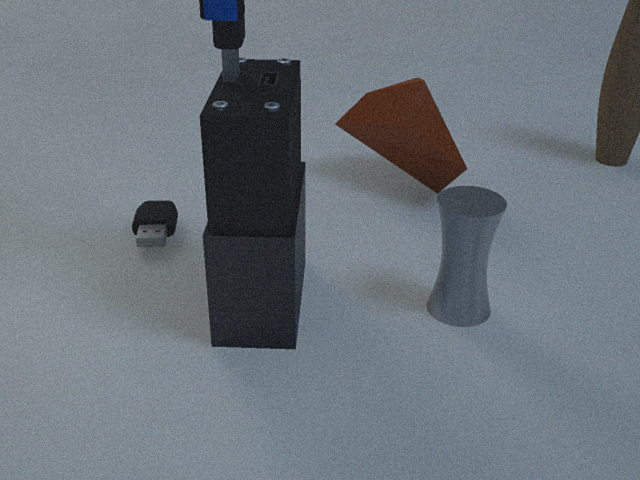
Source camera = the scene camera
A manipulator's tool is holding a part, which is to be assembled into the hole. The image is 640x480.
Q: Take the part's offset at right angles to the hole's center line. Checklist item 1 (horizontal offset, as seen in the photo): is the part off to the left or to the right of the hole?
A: Left
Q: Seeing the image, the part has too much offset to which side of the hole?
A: The left
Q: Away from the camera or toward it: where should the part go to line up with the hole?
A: Toward it
